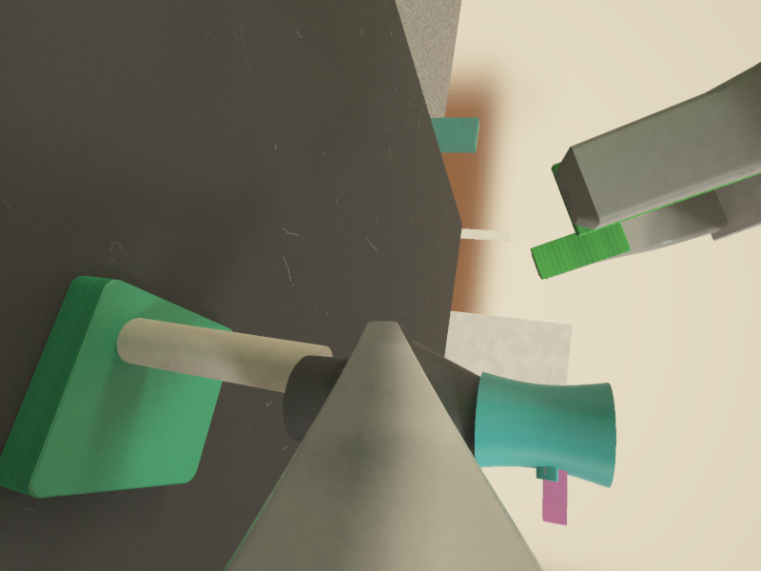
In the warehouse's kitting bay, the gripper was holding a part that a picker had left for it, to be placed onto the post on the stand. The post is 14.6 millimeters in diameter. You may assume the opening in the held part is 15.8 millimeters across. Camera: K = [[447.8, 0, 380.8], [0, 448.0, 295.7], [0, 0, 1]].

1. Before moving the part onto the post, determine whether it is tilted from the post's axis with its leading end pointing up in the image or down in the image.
down
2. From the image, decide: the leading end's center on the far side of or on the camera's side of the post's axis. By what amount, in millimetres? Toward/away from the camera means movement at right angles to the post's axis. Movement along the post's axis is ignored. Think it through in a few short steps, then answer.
Leading end at (304, 397), post at (322, 372)
Gap along the axis ≈ 1.0 mm
Pushed straight on, it lands at (301, 396)
Its miss has a component of 15.3 px towards the camera
Scale that way ≈ 1.55 px/mm
Offset = 15.3 / 1.55 = 9.9 mm
=> camera's side, 9.9 mm
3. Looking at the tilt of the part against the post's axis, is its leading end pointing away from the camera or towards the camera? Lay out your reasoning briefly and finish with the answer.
If it were straight, the part would be seen about 65° from end-on
It's seen about 62° from end-on
Its tail end leans 65 - 62 = 3° towards the camera, so its leading end points away from the camera
=> away
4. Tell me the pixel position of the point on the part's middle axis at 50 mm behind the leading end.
(509, 422)
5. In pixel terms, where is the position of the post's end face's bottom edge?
(316, 398)
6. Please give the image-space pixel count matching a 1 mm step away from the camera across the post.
1.4
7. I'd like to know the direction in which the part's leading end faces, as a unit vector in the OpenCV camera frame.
[-0.94, -0.03, 0.33]
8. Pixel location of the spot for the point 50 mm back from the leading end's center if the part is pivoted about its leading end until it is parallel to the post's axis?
(508, 436)
